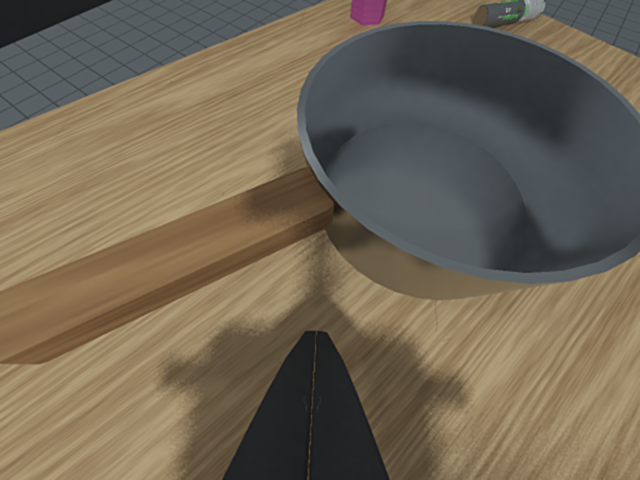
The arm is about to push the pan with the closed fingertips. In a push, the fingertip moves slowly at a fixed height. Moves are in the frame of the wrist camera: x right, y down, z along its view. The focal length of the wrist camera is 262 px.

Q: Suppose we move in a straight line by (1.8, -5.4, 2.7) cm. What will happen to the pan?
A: It slides, and turns clockwise by about 10° (seen from above).

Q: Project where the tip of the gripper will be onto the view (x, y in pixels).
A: (352, 209)

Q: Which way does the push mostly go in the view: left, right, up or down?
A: up

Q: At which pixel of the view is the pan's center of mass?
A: (425, 177)

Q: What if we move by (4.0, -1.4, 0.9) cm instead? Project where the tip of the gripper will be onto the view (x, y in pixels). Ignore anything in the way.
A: (408, 295)
